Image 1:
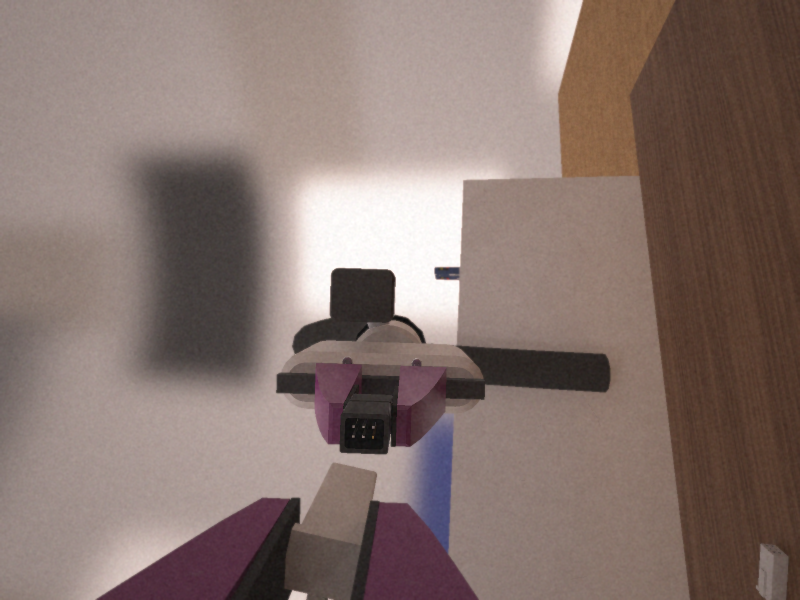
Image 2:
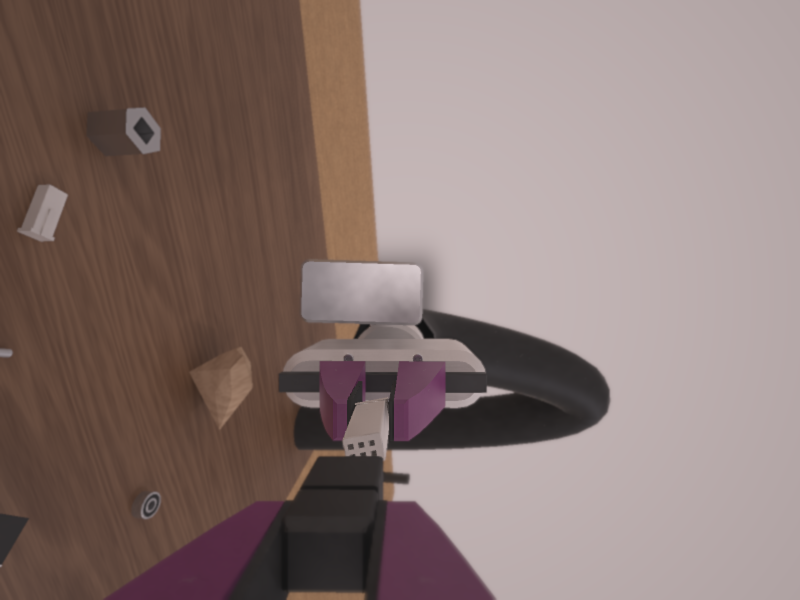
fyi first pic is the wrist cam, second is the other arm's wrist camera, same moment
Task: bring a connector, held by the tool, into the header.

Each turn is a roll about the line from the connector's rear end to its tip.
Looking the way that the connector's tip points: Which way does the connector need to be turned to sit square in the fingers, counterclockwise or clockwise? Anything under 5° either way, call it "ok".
Counterclockwise

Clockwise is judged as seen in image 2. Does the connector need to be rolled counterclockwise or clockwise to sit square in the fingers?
Clockwise

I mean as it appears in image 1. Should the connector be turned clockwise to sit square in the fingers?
No

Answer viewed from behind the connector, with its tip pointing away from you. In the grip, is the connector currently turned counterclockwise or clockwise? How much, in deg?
11° clockwise

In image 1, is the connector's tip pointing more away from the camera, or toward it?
Away
